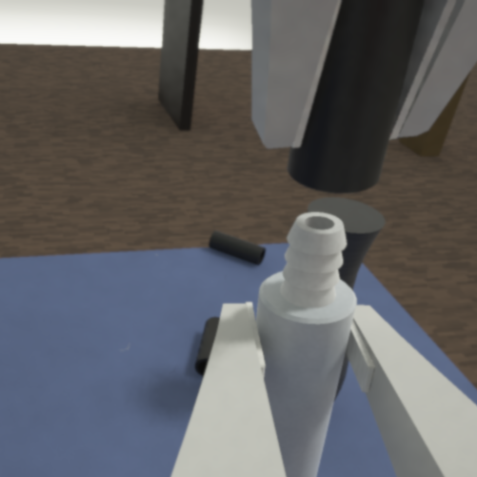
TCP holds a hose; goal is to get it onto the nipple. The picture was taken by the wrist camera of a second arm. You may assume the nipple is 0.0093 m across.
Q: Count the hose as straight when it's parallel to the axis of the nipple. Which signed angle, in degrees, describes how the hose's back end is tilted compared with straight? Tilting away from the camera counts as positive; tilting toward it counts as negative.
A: -3°
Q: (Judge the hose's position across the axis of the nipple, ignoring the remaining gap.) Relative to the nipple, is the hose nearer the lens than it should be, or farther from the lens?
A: Nearer
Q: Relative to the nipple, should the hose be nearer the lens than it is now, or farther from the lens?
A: Farther
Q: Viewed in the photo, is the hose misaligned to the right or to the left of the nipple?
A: Right
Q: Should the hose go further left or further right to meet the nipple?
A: left
